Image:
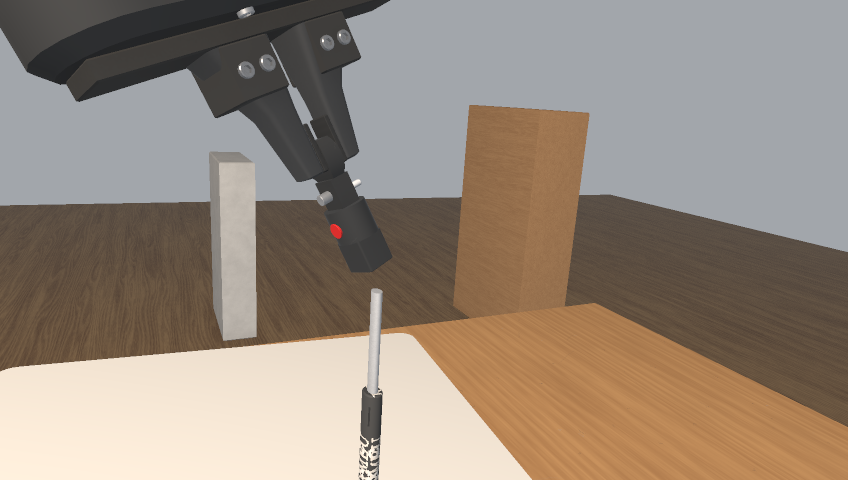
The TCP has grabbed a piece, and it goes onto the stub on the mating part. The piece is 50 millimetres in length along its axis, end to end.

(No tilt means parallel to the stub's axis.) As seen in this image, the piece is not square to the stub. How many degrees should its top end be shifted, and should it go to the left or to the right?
26 degrees, to the right
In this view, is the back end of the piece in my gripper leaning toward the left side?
Yes
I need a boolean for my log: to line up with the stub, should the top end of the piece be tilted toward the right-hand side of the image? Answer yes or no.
yes
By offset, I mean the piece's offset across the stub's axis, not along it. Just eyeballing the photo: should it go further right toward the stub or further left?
It should go further right.
